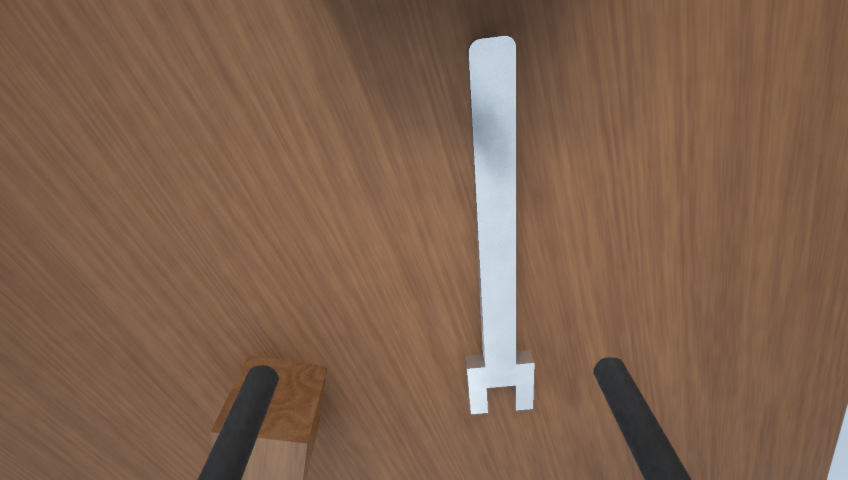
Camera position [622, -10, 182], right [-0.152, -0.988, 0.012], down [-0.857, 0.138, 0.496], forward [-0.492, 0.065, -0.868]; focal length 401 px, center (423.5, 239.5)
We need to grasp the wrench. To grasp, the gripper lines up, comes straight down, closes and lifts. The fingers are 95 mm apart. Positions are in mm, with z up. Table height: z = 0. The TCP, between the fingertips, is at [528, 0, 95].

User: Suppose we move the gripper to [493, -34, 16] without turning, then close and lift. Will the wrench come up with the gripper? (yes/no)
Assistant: no
